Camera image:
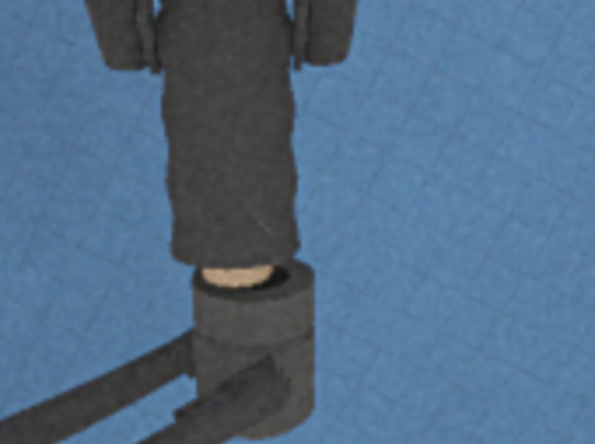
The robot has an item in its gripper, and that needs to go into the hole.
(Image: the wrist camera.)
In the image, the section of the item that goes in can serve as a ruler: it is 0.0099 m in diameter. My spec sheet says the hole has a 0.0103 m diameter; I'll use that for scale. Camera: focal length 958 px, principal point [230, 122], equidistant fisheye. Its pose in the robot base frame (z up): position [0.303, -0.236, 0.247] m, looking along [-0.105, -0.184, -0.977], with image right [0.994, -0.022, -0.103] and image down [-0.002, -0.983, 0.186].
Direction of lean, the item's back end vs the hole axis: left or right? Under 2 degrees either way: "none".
none

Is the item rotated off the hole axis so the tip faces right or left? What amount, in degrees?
Right, 1.2 degrees

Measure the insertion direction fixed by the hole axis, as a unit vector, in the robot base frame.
[0.00, -1.00, -0.07]

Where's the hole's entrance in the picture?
[253, 275]

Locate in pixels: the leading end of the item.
[237, 273]

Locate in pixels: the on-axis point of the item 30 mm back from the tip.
[226, 67]

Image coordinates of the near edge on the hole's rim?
[253, 290]

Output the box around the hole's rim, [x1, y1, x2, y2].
[218, 262, 288, 290]

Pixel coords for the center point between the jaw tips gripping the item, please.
[226, 56]

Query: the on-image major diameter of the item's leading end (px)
65 px

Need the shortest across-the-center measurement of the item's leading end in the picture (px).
24 px

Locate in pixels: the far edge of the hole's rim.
[252, 262]

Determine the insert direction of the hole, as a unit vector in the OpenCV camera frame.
[0.03, 0.97, 0.25]

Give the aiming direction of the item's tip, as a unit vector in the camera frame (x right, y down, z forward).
[0.05, 0.98, 0.22]

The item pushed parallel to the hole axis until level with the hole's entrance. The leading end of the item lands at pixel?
[237, 281]

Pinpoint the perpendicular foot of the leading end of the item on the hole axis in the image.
[253, 268]
